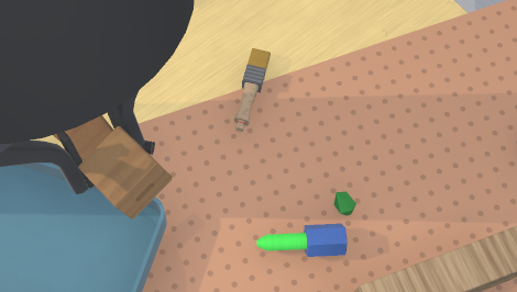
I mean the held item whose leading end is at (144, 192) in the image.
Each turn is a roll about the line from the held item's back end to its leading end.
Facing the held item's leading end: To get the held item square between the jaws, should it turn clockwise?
yes
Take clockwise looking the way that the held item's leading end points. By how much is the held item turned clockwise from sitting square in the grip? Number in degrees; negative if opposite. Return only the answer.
14
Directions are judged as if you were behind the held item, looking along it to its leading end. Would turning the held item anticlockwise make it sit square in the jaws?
yes
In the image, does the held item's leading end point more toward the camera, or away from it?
toward
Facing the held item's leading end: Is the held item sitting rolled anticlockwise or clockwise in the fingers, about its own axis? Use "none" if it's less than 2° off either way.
anticlockwise
